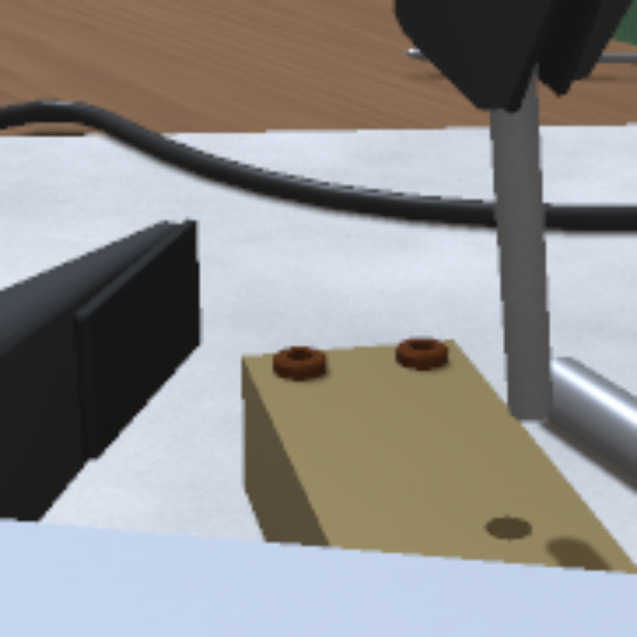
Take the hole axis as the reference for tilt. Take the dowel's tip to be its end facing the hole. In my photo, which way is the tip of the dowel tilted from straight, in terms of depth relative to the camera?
Away from the camera
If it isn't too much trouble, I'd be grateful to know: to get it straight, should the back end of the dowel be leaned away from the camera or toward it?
Away
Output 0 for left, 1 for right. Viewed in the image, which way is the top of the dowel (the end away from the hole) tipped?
0
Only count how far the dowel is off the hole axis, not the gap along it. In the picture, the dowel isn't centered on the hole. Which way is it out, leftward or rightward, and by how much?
Rightward, 1.4 mm
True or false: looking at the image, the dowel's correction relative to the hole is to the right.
False
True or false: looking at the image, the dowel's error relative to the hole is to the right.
True
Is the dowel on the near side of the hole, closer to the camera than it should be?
No
